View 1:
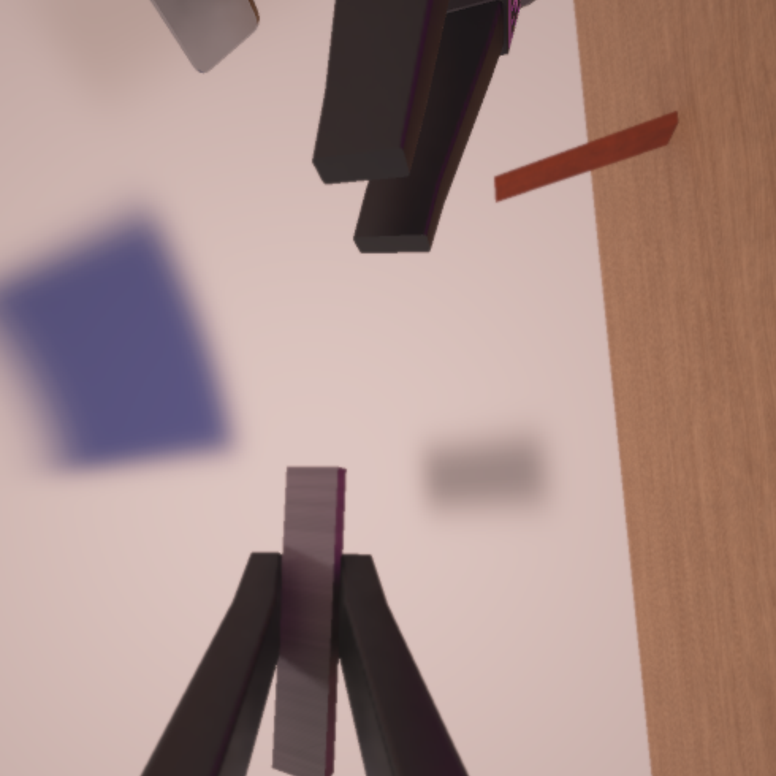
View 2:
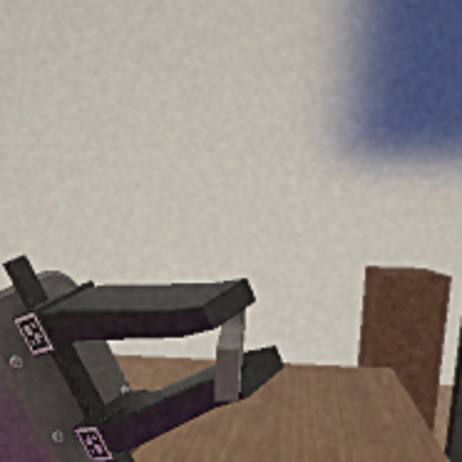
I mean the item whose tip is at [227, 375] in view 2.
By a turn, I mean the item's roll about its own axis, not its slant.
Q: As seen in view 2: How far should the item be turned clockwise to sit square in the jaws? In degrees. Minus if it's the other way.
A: -25.2
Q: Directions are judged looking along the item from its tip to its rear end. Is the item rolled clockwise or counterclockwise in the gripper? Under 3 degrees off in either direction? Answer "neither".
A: Clockwise
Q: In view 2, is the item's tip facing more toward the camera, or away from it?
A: Toward
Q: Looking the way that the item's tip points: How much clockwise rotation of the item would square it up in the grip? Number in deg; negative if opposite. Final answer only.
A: +25.2
